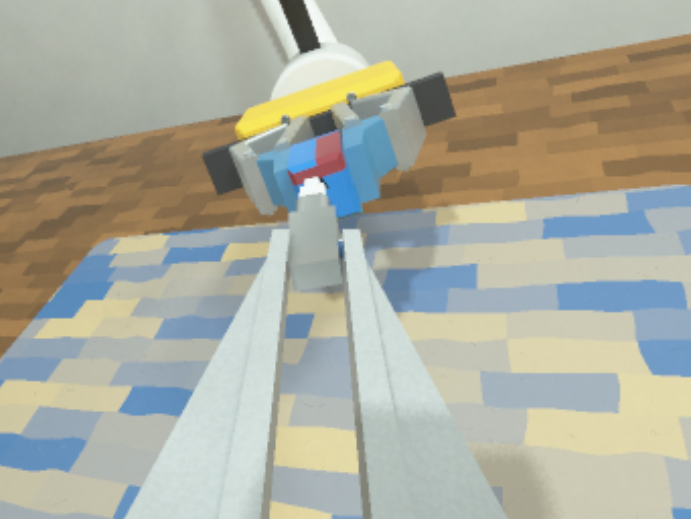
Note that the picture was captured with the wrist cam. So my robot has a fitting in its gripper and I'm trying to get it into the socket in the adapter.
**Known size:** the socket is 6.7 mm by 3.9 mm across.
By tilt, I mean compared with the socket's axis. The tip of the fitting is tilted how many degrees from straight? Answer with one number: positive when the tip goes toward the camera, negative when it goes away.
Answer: -2°
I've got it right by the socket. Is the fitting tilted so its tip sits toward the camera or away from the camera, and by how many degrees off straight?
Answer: Tip away from the camera, 2°
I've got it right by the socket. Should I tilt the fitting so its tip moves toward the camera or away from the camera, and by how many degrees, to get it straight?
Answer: Tip toward the camera, 2°
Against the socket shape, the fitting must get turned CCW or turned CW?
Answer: CCW
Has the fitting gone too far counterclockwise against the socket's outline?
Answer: No
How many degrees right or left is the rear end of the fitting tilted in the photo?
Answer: 2° right.
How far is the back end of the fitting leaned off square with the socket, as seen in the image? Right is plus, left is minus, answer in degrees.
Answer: 2°
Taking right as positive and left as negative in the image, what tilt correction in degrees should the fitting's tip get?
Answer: 2°
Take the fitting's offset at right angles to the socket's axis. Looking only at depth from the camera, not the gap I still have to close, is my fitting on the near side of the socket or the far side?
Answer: It's on the near side.
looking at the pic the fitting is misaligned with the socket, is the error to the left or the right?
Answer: to the left
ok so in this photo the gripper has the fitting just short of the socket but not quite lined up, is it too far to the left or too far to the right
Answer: too far to the left
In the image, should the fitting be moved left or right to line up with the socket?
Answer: Right
